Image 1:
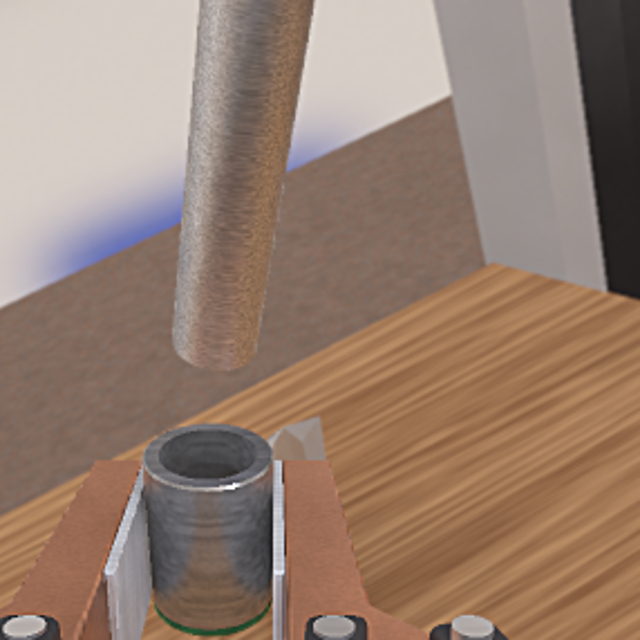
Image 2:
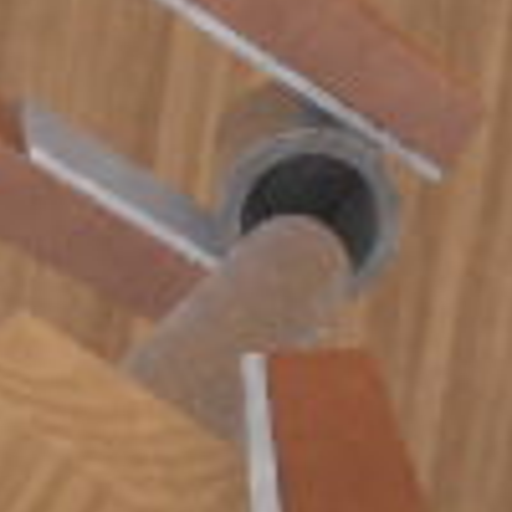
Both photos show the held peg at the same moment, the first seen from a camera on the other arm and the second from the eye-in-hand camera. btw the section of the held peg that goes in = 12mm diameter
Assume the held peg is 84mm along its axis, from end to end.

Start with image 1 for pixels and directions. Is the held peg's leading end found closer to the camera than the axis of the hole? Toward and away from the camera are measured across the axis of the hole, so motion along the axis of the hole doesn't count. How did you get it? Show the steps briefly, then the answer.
Image 1: tip at [214, 343], hole at [208, 453]
Image 2: tip at [293, 272], hole at [309, 222]
Let g be the gap along the axis, d the offset away from image 1's camera, and s the offset to the right in image 1
s ≈ 1.4 mm
In image 1 it looks 15.4 mm out along the axis: 0.87 g + 0.5 d = 15.4
In image 2 it looks -2.7 mm across the axis (right is positive): 0.71 d - 0.7 s = -2.7
Solving: g = 19.1 mm, d = -2.4 mm
Final answer: yes
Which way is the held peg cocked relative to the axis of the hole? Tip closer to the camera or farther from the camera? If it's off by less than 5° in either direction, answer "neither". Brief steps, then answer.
If it were straight, the held peg would be seen about 67° from end-on
It's seen about 53° from end-on
Its rear end leans 67 - 53 = 14° closer to the camera, so its tip points farther from the camera
Final answer: farther
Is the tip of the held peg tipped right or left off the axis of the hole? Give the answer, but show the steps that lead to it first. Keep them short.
Tip at [214, 343]
30 mm back along its center line: [240, 134]
If it were straight, that would be at [207, 111]
The difference has a component of 30.8 px right
At about 8.39 px/mm, that's 30.8 / 8.39 = 3.7 mm
Its rear end leans asin(3.7 / 30) = 7° that way, so its tip points left
Final answer: left
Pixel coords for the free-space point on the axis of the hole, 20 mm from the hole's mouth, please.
[203, 331]
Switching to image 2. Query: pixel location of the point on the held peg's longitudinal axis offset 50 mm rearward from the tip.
[156, 432]
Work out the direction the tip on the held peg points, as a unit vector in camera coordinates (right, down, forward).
[0.28, -0.38, 0.88]
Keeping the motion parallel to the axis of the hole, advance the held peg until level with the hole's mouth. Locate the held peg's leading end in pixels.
[284, 222]
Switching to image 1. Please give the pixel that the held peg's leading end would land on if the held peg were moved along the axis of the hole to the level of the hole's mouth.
[217, 461]
